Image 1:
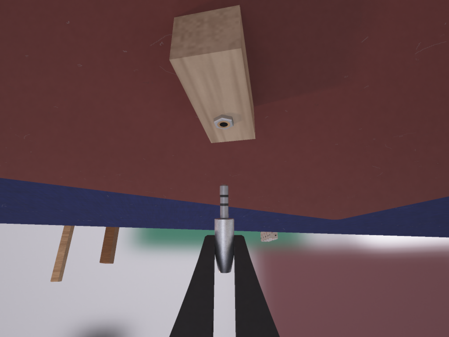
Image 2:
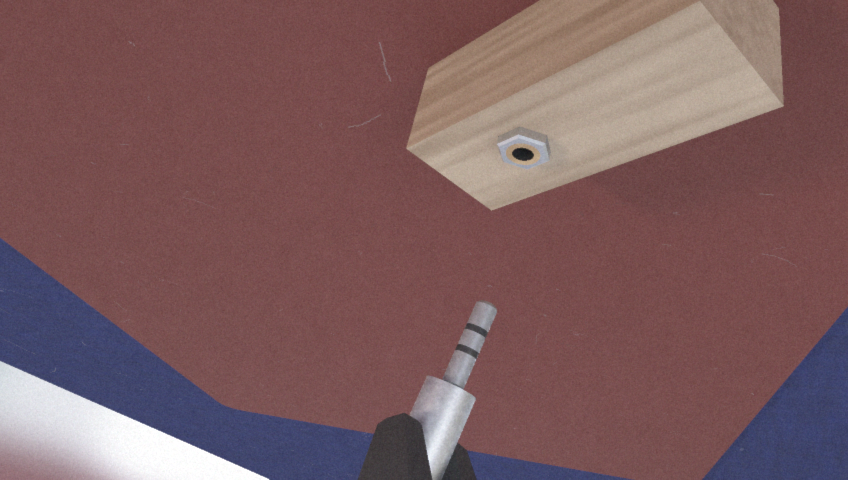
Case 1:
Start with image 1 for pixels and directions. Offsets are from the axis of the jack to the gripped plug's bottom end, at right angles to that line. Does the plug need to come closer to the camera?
Yes.
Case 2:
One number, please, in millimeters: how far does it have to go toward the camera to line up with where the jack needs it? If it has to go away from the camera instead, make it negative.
+1.7 mm
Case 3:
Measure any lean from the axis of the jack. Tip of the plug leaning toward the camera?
Yes
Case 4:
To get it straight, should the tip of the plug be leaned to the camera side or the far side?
Lean it 16.3° to the far side.
